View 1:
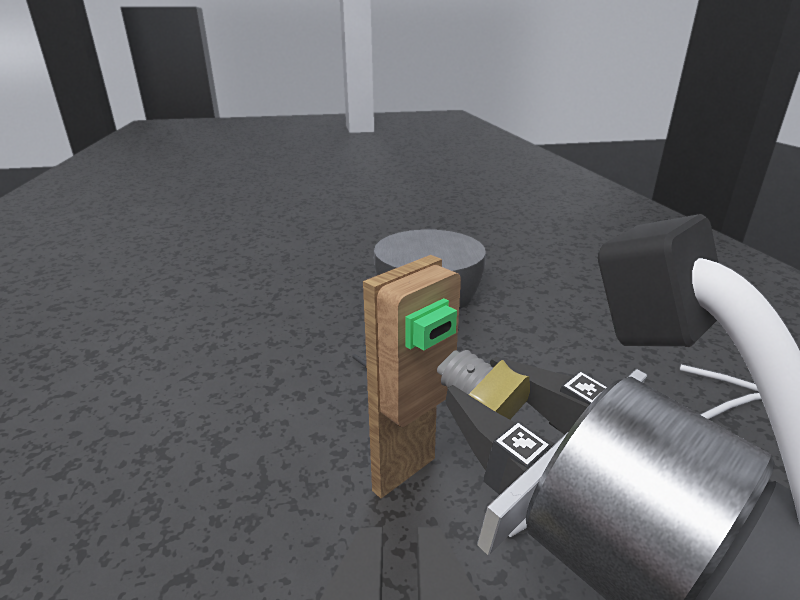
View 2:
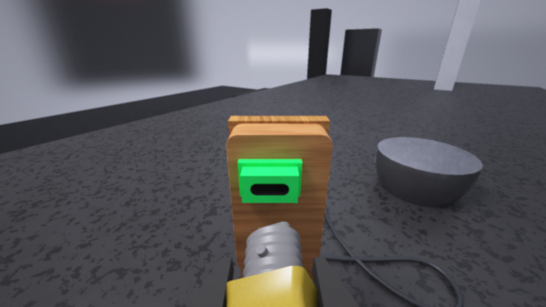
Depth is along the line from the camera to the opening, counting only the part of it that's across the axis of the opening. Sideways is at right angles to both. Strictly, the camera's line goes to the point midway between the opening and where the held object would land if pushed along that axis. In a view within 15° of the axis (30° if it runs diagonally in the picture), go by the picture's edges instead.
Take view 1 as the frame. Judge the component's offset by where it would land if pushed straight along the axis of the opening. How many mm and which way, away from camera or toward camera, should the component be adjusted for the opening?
12.7 mm toward the camera.

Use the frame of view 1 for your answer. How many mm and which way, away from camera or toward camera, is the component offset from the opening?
12.7 mm away from the camera.

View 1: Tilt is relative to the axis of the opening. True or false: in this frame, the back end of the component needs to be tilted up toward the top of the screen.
True

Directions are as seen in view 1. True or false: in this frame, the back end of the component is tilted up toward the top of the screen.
False

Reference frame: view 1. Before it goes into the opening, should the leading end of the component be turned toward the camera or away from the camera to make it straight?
away

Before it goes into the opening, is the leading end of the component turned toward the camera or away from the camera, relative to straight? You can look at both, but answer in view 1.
toward

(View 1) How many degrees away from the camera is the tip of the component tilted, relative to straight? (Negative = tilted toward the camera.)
-5°

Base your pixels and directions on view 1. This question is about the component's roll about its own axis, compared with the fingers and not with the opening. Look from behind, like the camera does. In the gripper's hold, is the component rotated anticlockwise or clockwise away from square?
It's rotated anticlockwise by 23 degrees.

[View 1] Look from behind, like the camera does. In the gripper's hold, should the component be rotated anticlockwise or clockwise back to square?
It should be rotated clockwise by 23 degrees.

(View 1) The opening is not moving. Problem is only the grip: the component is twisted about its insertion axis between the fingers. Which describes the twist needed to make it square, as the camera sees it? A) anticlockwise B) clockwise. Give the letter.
B

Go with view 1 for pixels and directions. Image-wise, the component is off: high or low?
Low

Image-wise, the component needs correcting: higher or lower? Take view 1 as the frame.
Higher

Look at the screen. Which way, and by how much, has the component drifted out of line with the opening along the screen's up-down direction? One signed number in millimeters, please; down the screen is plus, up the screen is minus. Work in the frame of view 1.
+12.5 mm

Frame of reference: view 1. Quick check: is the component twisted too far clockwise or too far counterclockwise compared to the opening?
counterclockwise
